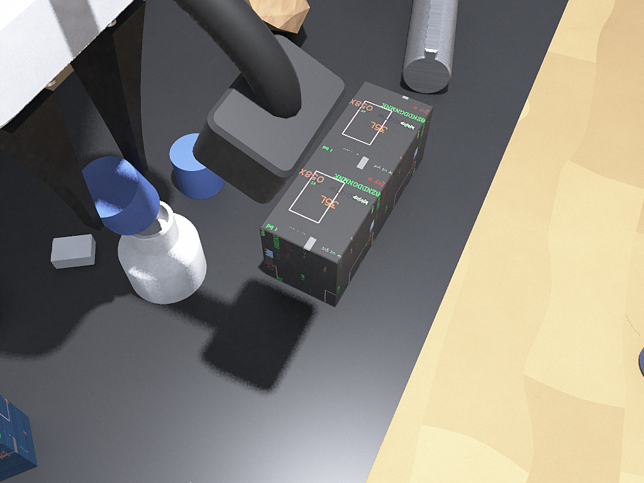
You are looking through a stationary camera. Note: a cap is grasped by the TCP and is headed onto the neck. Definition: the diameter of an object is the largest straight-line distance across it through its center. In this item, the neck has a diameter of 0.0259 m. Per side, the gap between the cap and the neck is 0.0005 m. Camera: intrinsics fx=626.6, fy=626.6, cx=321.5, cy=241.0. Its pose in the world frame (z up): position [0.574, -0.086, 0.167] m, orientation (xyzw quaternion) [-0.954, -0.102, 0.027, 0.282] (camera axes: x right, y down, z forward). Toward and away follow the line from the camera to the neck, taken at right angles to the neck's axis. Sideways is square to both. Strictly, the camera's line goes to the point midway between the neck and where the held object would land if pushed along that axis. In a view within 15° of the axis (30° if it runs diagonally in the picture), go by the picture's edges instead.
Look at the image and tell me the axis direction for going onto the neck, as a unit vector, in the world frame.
[0.00, 0.00, -1.00]
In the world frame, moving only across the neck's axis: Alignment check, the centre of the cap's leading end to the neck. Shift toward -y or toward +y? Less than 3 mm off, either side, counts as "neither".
neither
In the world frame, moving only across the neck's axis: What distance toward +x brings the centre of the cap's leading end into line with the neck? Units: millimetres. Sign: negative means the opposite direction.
5.7
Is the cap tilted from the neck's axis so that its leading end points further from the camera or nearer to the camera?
Further
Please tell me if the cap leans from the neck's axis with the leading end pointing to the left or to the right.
Right
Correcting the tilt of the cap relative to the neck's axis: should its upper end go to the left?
No
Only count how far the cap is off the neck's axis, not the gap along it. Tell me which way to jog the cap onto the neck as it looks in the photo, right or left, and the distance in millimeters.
Right, 5.7 millimeters
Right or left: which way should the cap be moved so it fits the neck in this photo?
right
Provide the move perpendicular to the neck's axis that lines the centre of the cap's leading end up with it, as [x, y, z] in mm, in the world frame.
[5.7, 2.1, 0.0]
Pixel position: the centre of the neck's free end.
(148, 218)
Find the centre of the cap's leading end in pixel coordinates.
(131, 206)
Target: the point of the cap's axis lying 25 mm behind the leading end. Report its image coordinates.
(109, 189)
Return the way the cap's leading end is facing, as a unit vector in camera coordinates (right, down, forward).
[0.11, 0.28, 0.95]
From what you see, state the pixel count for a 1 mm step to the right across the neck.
2.0
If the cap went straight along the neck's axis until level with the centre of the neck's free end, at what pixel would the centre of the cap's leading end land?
(136, 220)
